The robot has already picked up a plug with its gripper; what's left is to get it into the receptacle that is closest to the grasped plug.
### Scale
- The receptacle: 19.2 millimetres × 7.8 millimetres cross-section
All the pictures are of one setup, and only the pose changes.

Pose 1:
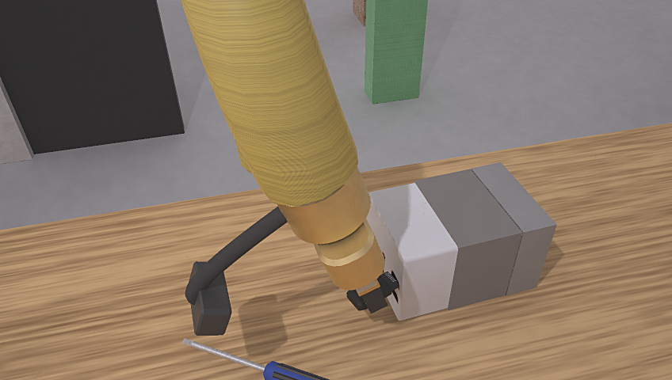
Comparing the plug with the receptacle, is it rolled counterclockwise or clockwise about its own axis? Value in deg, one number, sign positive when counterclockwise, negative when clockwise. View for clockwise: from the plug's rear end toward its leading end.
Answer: -1.6
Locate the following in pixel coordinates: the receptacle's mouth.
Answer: (395, 279)
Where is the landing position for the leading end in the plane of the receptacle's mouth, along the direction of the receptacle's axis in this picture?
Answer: (395, 277)
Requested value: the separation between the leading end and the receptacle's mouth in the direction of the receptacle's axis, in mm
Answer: 3

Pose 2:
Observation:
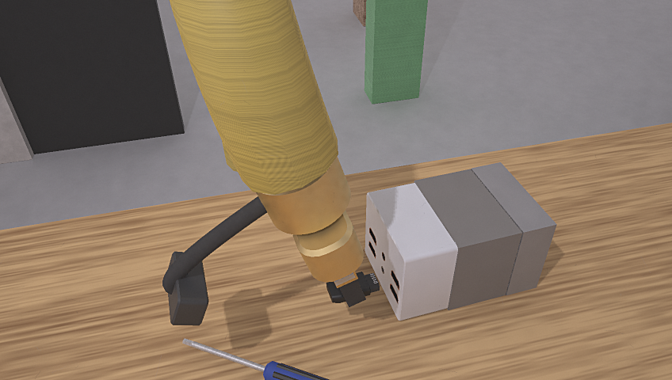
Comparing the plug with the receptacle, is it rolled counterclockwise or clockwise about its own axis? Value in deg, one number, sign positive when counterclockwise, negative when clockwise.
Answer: 1.3
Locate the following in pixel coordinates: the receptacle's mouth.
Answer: (395, 279)
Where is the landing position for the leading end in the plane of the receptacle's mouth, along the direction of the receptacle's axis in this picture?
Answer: (395, 275)
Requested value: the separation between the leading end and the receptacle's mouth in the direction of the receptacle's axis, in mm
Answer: 19

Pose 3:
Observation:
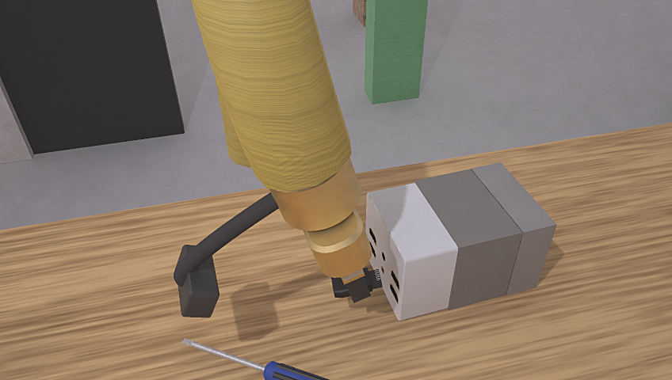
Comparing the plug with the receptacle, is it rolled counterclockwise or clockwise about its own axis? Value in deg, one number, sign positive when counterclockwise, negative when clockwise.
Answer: 0.0
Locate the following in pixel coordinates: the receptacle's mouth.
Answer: (395, 279)
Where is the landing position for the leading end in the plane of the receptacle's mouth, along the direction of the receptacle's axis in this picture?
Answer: (393, 273)
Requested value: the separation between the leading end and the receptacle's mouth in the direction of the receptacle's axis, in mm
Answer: 13

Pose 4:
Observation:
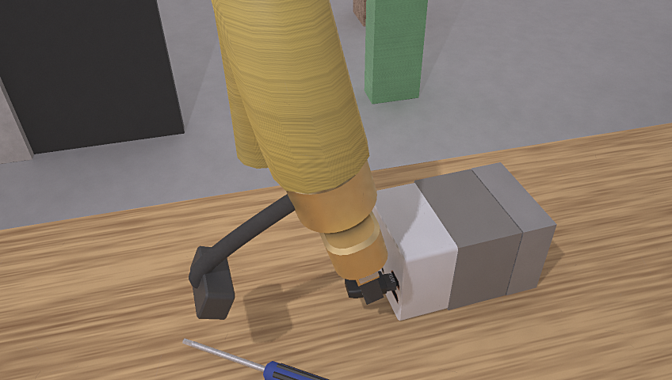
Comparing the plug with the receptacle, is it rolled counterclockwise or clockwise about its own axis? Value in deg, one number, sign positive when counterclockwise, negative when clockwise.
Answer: 6.7
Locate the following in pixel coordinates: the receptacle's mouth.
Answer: (395, 279)
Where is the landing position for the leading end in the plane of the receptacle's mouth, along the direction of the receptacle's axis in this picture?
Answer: (394, 280)
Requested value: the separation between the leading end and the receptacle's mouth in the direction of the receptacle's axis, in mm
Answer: 1

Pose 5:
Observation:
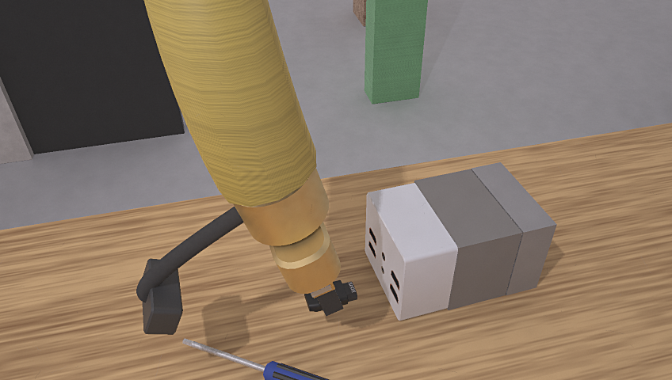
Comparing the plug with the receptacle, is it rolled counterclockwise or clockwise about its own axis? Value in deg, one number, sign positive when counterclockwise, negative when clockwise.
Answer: 0.0
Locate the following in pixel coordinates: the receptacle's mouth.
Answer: (395, 279)
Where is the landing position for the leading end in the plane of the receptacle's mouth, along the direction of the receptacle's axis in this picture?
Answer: (395, 279)
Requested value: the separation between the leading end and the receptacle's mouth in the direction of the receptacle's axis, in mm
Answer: 40

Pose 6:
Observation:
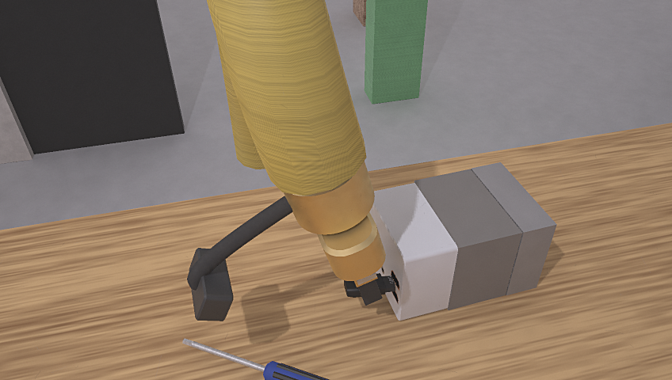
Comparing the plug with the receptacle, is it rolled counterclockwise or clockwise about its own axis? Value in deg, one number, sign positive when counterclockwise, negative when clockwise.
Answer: 14.8
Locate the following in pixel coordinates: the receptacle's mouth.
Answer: (395, 279)
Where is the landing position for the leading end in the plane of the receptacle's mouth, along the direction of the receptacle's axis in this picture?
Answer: (395, 281)
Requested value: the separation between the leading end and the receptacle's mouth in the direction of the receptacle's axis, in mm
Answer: 2

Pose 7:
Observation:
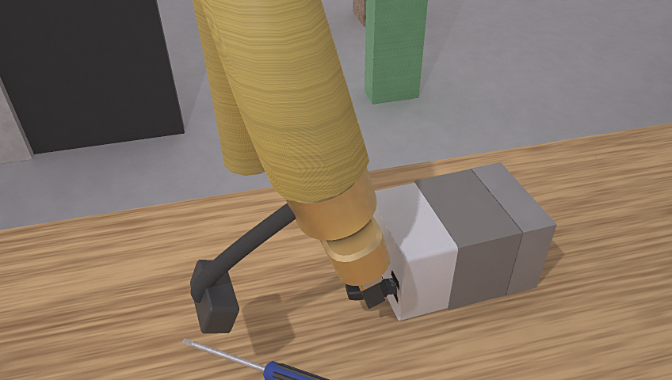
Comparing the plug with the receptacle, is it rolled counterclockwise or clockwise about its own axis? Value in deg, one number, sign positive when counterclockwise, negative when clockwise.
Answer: 15.9
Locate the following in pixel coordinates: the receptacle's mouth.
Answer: (395, 279)
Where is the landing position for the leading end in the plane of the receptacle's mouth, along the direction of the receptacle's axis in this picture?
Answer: (396, 284)
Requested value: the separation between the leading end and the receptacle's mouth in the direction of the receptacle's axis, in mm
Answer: 1

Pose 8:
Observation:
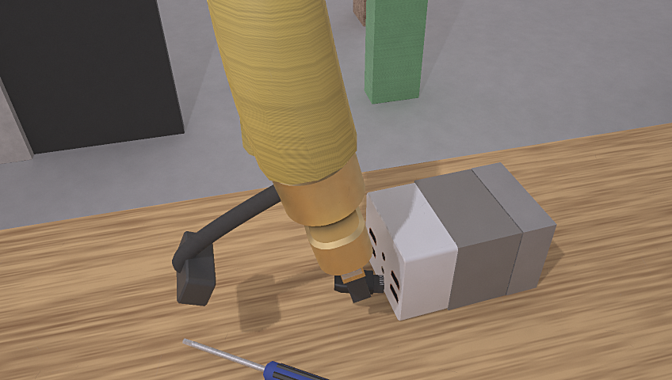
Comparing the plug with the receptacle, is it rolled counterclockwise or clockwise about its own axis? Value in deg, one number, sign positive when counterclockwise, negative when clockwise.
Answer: 1.8
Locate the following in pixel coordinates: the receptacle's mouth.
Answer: (395, 279)
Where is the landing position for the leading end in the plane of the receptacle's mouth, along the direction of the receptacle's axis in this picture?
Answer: (397, 279)
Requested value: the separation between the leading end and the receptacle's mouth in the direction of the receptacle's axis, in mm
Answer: 13
